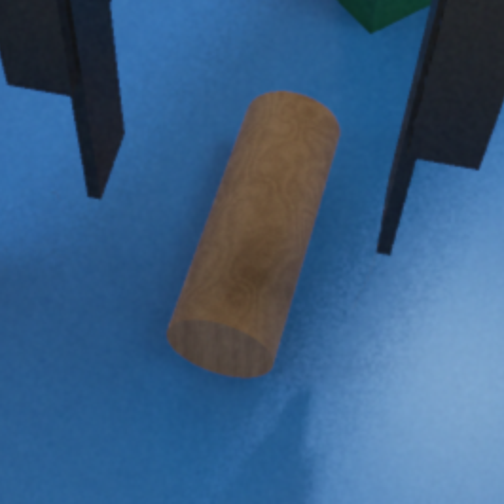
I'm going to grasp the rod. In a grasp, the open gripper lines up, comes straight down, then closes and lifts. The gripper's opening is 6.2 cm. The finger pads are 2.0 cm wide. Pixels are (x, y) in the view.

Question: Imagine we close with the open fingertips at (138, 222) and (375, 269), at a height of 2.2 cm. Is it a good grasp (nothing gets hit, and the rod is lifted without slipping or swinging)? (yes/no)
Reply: no
